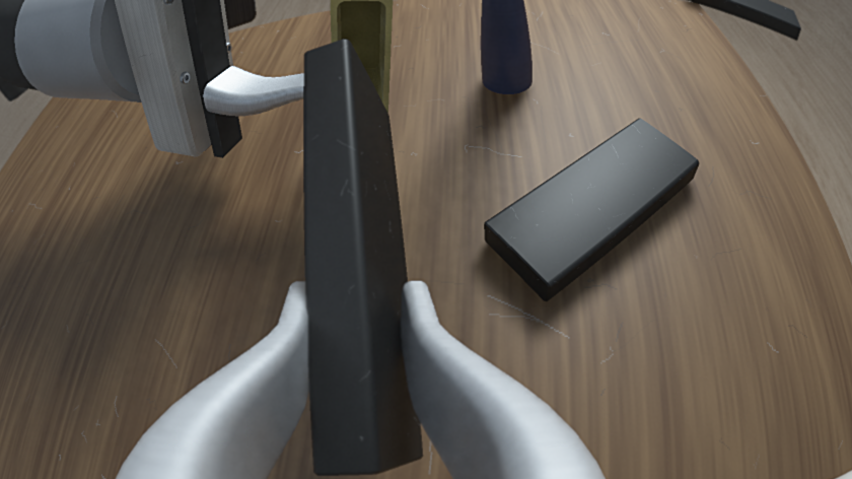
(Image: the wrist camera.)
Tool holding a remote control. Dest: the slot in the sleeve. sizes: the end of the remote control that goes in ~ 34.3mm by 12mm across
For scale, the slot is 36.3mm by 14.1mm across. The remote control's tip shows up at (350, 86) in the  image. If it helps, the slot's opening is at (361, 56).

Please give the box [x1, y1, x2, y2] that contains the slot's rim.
[336, 0, 386, 107]

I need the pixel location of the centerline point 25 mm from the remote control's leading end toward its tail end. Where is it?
(355, 162)

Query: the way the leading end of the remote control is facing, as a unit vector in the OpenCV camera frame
[-0.07, -0.95, 0.30]

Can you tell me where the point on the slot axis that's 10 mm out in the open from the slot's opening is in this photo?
(361, 69)

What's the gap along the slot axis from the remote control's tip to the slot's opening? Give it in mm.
21.0 mm

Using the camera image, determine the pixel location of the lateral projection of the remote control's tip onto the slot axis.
(361, 85)

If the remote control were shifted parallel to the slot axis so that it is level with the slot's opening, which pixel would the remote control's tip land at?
(351, 57)

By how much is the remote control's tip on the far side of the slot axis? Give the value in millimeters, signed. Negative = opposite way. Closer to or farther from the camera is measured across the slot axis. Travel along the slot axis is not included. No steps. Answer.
0.3

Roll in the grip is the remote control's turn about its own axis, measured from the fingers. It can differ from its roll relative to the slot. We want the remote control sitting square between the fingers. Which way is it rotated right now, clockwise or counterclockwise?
Right now it's rotated counterclockwise, by 20°.

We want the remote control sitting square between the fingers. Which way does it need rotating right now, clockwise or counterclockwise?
It needs rotating clockwise, by 20°.

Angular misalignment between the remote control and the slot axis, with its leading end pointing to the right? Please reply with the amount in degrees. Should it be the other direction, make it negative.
-4

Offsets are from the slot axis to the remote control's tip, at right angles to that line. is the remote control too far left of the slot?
yes

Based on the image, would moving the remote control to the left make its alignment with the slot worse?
Yes

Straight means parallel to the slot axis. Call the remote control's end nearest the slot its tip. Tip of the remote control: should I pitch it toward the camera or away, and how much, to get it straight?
Away, 21°

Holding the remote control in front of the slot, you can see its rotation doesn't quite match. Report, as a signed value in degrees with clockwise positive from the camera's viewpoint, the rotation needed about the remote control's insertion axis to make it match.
+21 degrees

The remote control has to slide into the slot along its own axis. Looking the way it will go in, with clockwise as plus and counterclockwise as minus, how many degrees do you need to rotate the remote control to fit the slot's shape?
+21°
